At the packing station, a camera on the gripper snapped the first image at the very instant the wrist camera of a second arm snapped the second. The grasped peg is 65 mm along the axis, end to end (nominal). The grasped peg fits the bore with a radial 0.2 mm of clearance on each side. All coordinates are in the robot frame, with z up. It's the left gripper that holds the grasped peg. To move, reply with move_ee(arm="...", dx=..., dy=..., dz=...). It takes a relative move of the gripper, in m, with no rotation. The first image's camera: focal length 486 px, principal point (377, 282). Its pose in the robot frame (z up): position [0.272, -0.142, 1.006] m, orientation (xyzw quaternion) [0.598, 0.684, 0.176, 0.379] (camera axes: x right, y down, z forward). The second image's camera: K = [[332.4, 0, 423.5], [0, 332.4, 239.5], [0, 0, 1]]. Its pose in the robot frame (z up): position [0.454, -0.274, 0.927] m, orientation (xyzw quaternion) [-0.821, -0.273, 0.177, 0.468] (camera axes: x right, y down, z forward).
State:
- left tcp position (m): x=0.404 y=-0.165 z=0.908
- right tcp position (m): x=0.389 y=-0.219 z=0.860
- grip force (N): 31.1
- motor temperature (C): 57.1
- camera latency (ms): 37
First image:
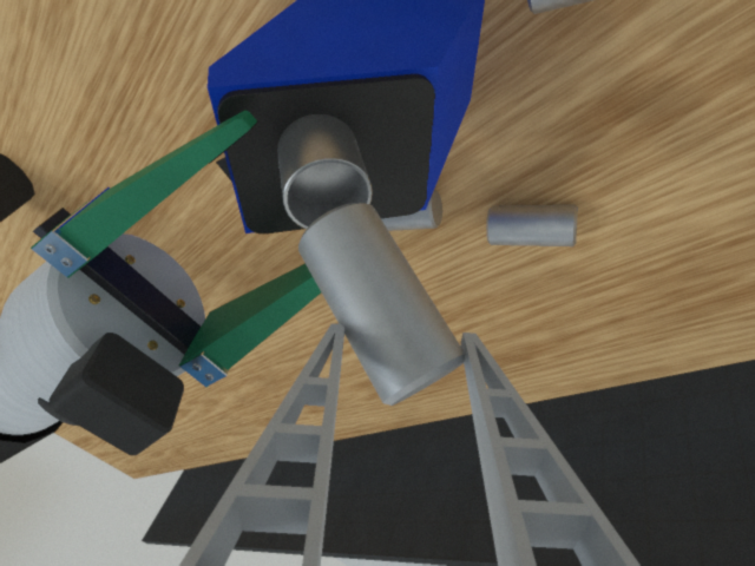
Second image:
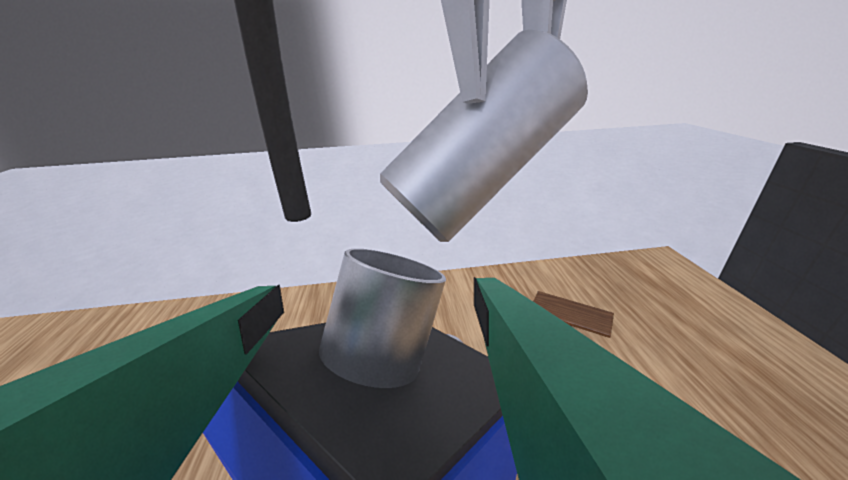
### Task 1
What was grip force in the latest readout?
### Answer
31.1 N
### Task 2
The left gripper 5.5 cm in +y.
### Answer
move_ee(arm="left", dx=0.000, dy=0.055, dz=0.000)
